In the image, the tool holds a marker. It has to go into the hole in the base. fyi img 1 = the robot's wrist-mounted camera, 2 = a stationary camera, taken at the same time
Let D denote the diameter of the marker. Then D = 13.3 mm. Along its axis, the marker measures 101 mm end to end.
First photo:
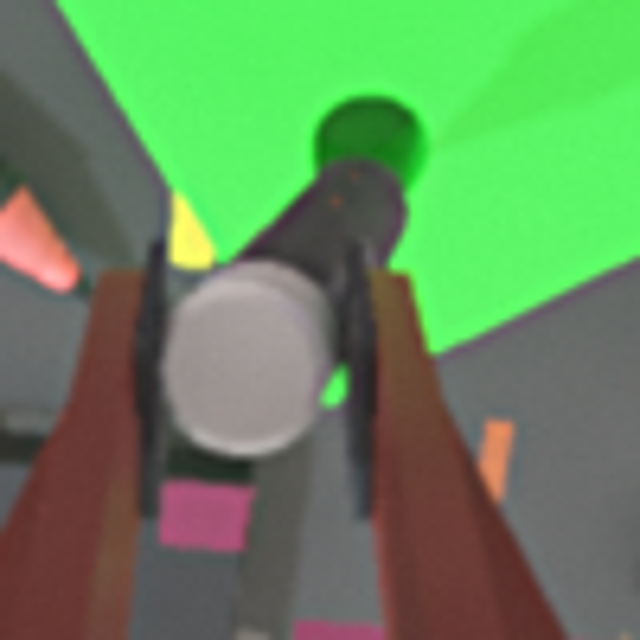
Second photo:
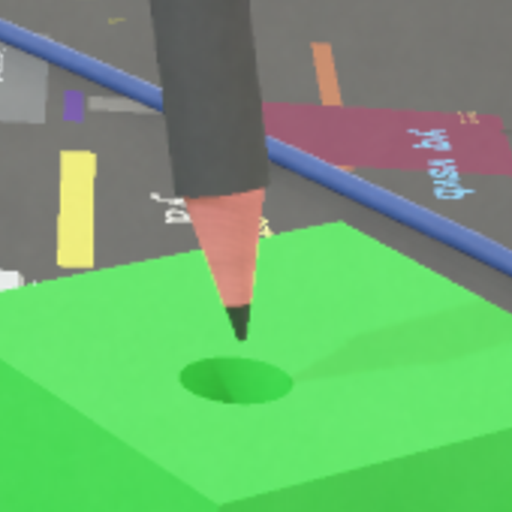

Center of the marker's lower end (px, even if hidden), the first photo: [372, 189]
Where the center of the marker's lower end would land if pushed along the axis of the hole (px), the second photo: [238, 388]
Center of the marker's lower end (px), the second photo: [242, 340]
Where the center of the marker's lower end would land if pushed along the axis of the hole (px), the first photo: [369, 170]
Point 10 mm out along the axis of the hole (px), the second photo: [240, 314]
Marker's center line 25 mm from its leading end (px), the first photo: [351, 218]
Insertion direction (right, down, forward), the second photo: [-0.09, 0.89, 0.45]
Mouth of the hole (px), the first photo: [369, 150]
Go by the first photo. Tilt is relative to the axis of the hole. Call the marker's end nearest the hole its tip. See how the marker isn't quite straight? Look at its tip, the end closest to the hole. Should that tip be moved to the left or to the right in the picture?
Left
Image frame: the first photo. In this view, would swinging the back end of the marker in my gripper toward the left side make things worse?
Yes
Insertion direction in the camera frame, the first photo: [0.00, -0.42, 0.91]
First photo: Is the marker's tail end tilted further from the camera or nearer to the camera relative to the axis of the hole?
Nearer
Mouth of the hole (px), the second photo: [236, 380]
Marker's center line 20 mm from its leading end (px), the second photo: [224, 196]
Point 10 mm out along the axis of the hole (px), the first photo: [374, 176]
